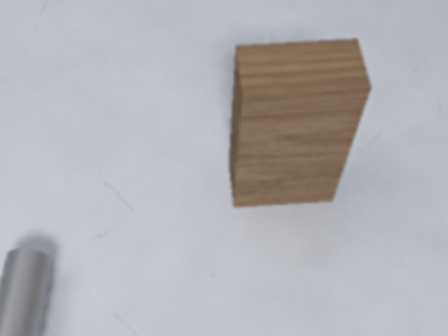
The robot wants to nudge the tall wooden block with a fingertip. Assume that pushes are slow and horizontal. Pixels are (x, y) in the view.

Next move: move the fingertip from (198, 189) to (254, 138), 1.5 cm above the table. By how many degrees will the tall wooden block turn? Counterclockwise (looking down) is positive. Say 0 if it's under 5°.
-43
